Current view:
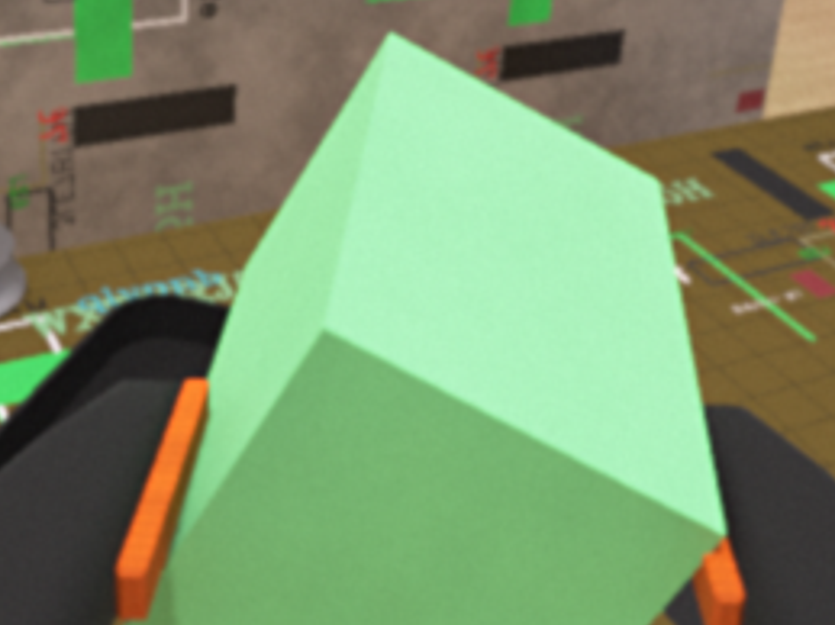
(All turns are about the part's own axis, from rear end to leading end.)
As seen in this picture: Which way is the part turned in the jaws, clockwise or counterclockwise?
clockwise
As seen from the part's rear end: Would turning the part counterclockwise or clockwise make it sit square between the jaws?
counterclockwise
